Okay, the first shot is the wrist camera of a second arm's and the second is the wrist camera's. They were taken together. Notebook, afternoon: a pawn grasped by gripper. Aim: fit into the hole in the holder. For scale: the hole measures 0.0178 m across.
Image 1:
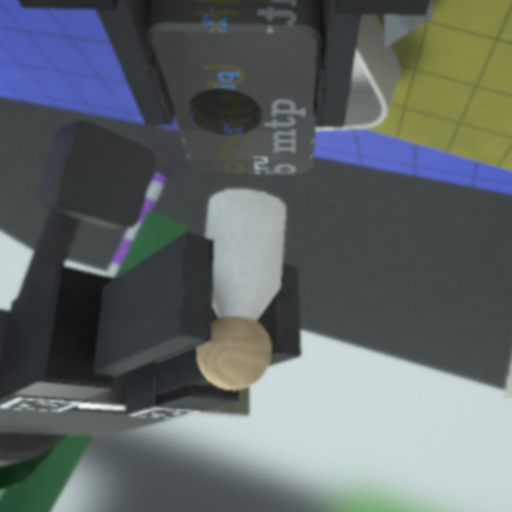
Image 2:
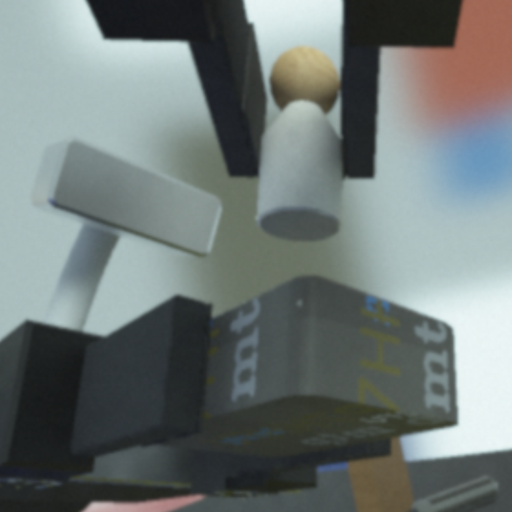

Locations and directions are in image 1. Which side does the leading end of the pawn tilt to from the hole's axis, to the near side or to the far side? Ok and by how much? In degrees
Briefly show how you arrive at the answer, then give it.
If it were straight, the pawn would be seen about 62° from end-on
It's seen about 67° from end-on
Its rear end leans 67 - 62 = 5° to the far side, so its leading end points to the near side
So: 5° to the near side

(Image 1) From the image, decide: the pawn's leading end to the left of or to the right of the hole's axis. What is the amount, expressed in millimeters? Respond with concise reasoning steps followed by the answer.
Leading end at (248, 204), hole at (225, 113)
Gap along the axis ≈ 24.5 mm
Pushed straight in, it lands at (251, 113)
Its miss has a component of 26.1 px right
Scale that way ≈ 4.22 px/mm
Offset = 26.1 / 4.22 = 6.2 mm
So: 6.2 mm right

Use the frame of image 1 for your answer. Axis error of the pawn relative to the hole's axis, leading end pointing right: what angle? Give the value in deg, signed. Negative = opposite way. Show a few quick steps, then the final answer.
Leading end at (248, 204)
30 mm back along its center line: (235, 338)
If it were straight, that would be at (243, 336)
The difference has a component of 7.0 px left
At about 4.94 px/mm, that's 7.0 / 4.94 = 1.4 mm
Its rear end leans asin(1.4 / 30) = 3° that way, so its leading end points right
So: 3

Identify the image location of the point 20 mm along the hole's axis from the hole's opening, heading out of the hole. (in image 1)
(221, 186)

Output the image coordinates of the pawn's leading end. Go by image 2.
(299, 226)

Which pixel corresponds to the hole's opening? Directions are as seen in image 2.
(267, 334)

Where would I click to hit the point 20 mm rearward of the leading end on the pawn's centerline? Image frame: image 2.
(302, 138)

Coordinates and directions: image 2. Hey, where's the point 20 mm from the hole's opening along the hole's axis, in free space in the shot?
(273, 236)

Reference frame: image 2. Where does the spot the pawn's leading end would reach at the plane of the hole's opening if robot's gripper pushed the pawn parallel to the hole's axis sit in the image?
(295, 341)

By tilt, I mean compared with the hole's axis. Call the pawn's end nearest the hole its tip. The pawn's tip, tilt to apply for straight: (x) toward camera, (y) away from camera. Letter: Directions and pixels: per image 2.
x

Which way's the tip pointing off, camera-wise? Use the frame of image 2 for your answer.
Away from the camera.
